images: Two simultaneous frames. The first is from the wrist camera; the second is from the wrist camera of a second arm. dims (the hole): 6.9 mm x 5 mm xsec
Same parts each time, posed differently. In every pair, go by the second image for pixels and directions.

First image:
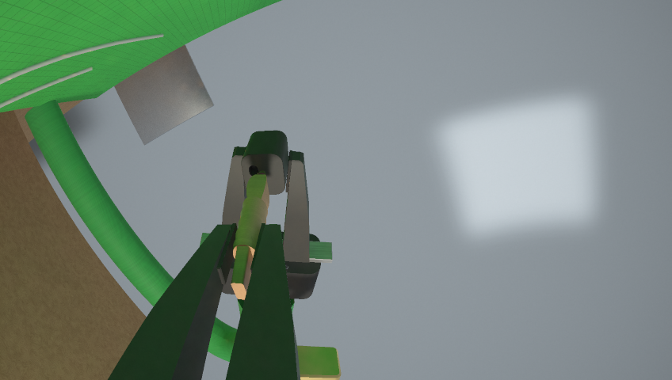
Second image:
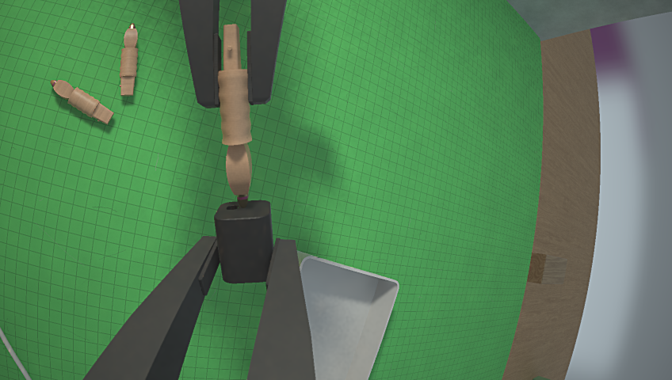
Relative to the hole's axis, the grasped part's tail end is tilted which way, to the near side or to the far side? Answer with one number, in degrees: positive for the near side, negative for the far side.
+5.3
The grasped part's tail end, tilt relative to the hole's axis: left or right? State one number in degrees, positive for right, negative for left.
-1.5
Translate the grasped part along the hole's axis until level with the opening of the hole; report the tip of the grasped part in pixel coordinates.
(243, 207)

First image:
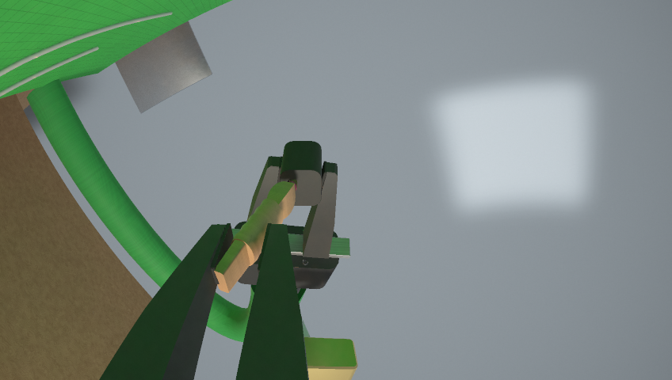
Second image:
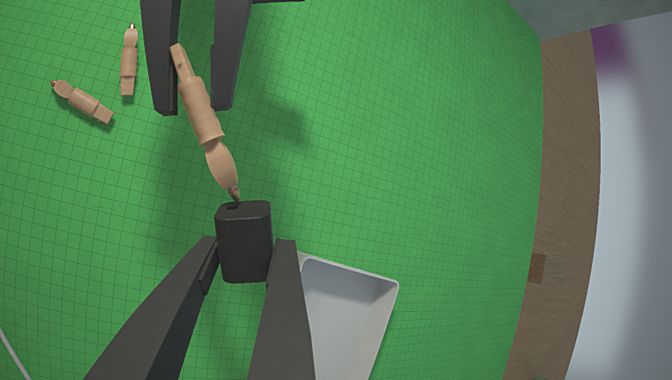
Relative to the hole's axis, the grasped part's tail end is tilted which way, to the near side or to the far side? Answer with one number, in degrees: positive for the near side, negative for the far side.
-8.7
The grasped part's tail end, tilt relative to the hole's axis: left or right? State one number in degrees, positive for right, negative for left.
-19.3
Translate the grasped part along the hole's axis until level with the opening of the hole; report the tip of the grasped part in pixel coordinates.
(238, 204)

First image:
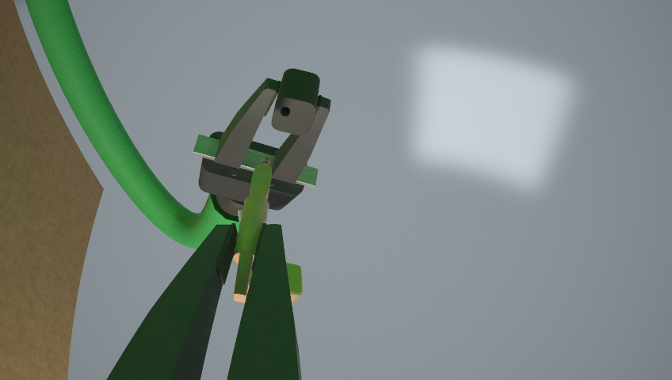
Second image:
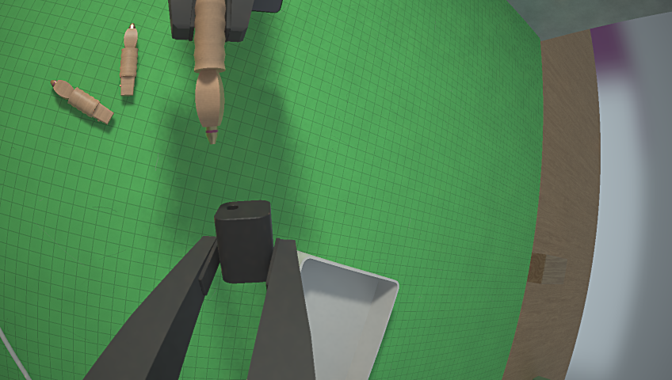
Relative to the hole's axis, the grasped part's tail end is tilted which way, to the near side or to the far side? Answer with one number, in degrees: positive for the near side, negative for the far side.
0.0
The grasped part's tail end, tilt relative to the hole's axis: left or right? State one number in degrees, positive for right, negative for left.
0.0
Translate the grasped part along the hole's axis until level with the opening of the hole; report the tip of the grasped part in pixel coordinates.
(219, 214)

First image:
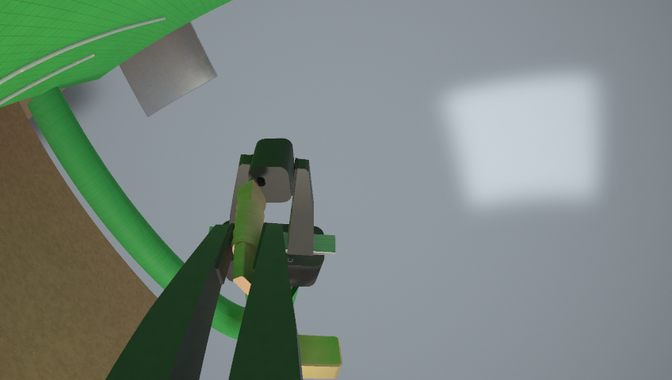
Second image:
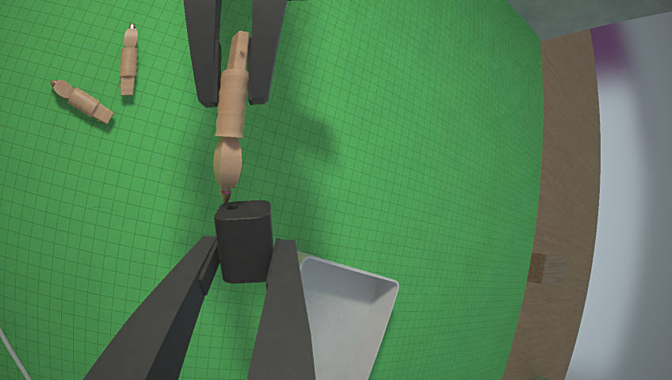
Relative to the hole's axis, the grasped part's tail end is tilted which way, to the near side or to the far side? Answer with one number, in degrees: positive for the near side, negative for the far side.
-5.0
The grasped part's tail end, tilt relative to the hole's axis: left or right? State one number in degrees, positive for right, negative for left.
+8.0
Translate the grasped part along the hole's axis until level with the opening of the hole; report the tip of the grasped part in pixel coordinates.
(225, 206)

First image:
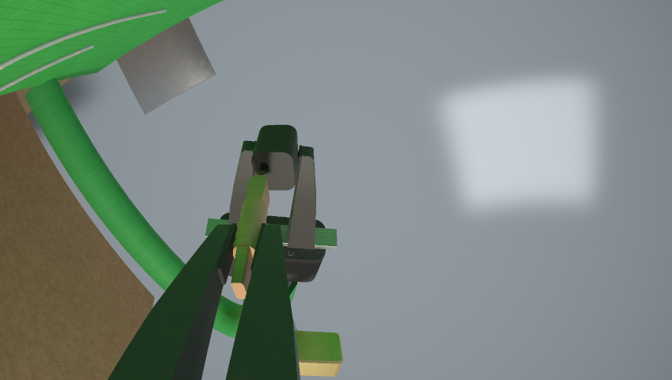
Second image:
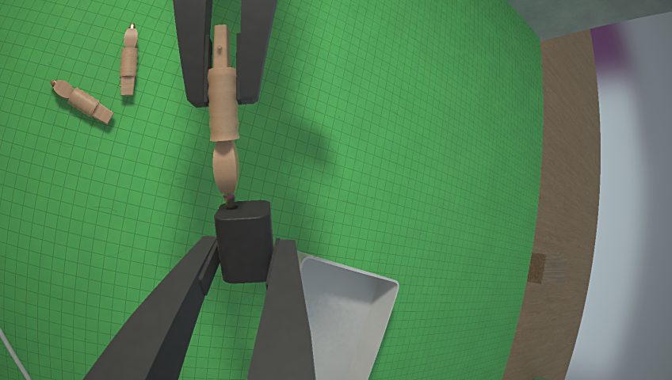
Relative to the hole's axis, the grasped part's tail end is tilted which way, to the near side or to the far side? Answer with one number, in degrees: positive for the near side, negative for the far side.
-0.2
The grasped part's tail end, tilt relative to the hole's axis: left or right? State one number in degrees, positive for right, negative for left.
0.0
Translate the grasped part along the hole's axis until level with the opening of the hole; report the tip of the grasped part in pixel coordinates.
(230, 209)

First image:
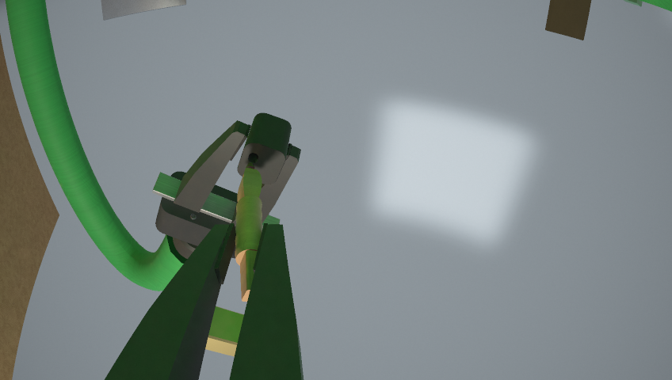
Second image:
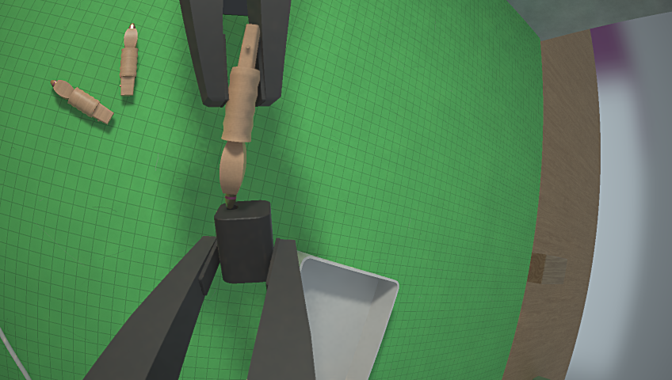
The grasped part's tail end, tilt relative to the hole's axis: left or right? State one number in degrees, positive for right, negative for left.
+9.9
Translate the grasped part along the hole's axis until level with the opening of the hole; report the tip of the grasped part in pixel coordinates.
(230, 210)
